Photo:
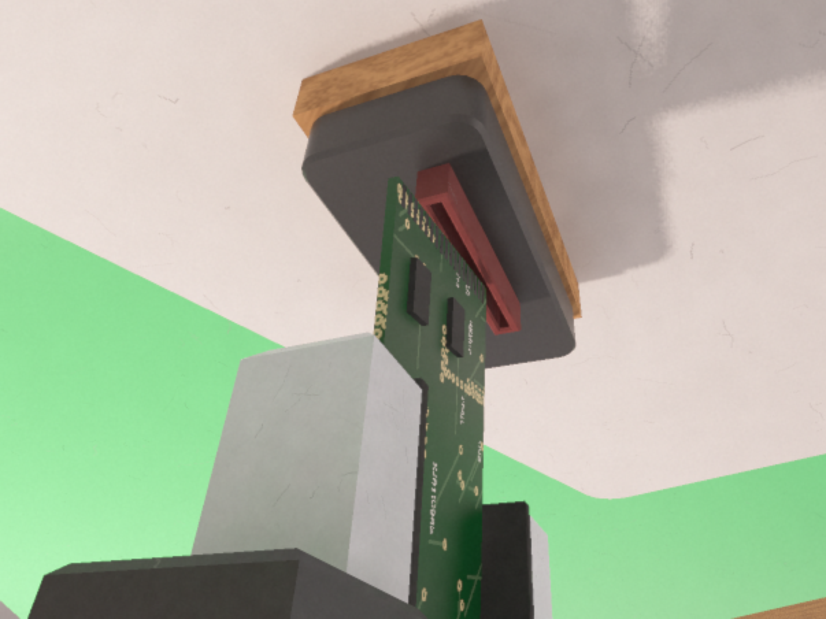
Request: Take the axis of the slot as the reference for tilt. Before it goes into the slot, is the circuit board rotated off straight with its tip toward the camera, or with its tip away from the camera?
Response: It's rotated with its tip toward the camera.

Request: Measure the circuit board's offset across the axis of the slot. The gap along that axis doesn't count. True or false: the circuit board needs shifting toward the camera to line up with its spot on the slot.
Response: False

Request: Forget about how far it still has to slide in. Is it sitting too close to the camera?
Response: Yes

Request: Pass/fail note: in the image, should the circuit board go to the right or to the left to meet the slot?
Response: To the right

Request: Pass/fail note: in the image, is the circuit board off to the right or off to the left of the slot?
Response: Off to the left
